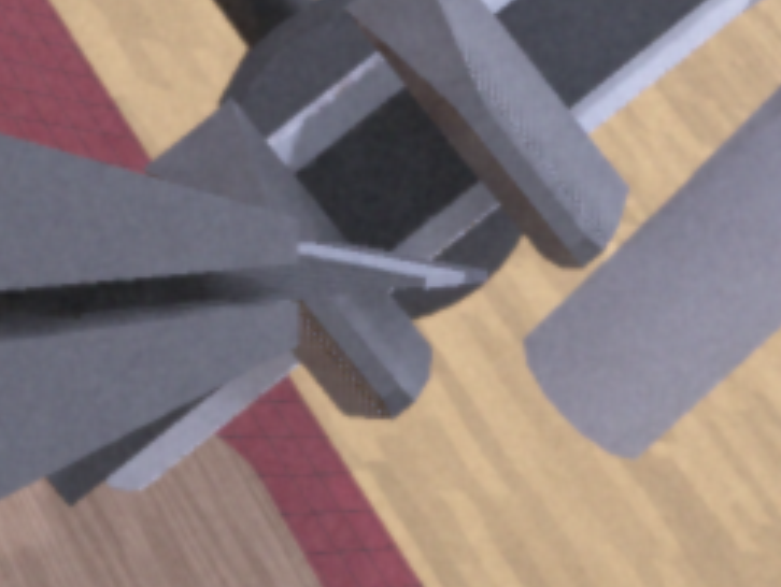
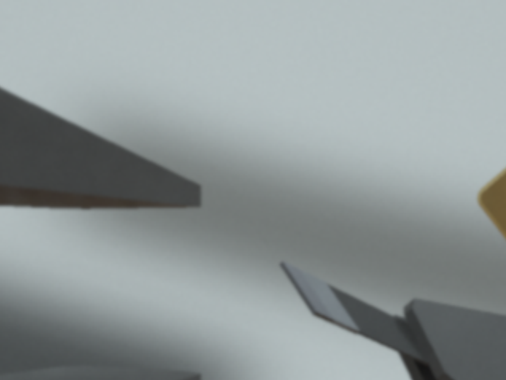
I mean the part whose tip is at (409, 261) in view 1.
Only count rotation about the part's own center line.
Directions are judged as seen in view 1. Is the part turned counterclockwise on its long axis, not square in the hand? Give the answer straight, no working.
No
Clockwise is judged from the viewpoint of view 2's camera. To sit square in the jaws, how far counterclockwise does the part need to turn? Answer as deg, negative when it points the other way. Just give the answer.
-9
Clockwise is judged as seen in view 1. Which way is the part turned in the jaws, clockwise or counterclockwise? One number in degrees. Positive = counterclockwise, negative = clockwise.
-9
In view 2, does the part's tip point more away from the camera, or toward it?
Toward
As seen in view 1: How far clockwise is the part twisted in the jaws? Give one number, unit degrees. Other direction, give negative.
9
